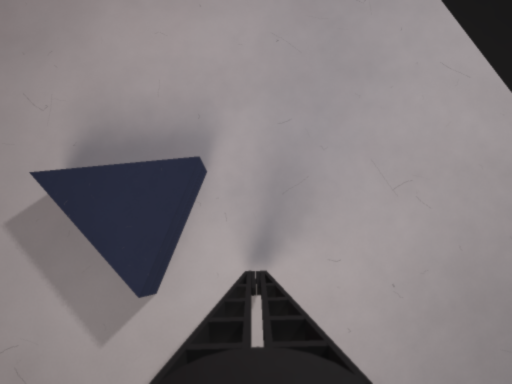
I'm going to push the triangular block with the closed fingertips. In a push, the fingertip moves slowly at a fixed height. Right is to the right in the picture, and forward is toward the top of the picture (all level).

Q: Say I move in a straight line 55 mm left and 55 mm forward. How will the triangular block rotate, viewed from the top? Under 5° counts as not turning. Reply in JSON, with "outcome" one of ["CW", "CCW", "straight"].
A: {"outcome": "CCW"}
